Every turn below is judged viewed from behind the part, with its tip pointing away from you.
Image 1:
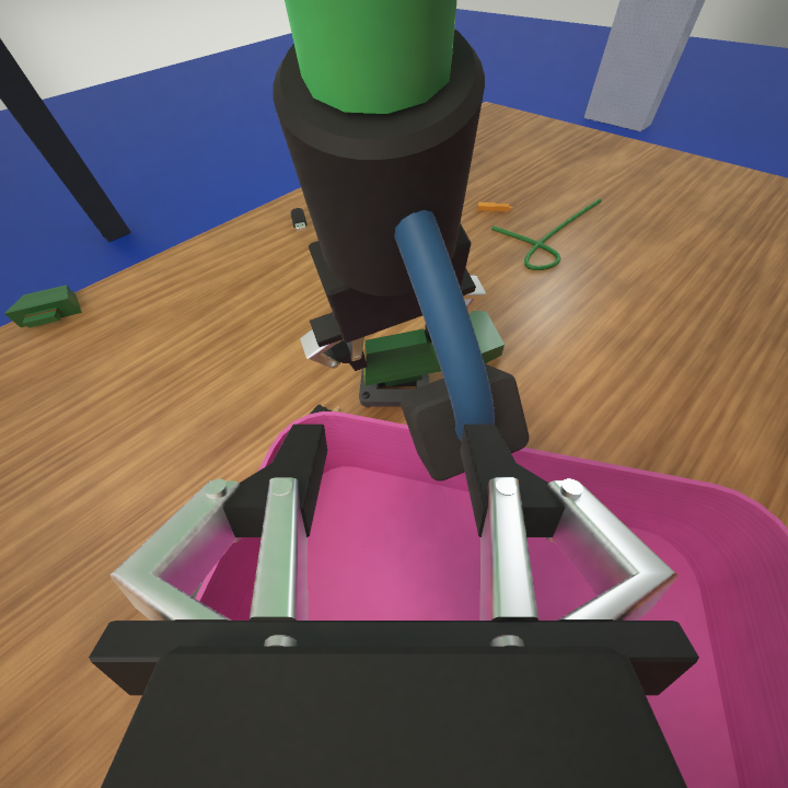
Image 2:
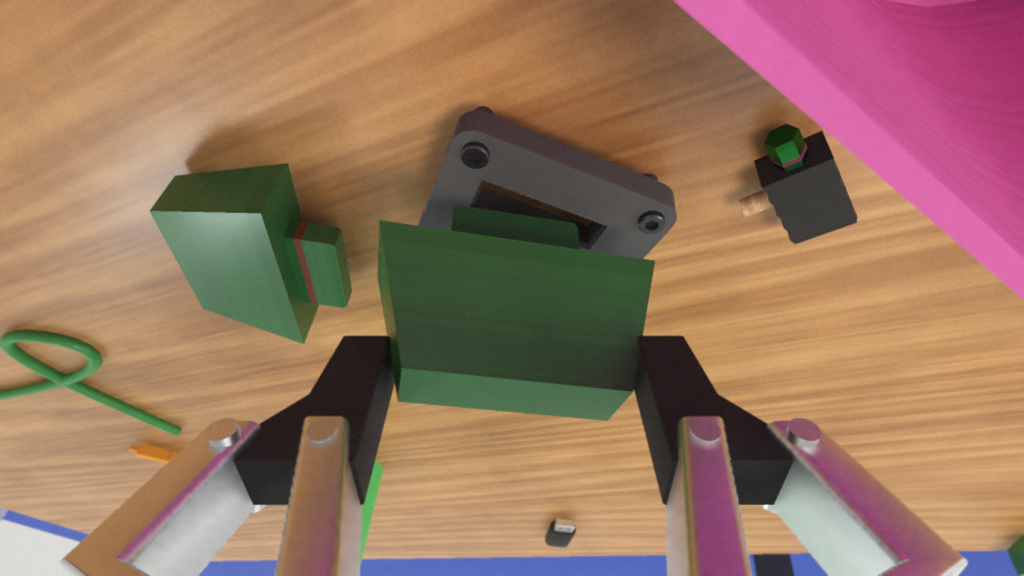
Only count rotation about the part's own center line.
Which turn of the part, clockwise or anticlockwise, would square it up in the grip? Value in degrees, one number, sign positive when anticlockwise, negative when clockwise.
12
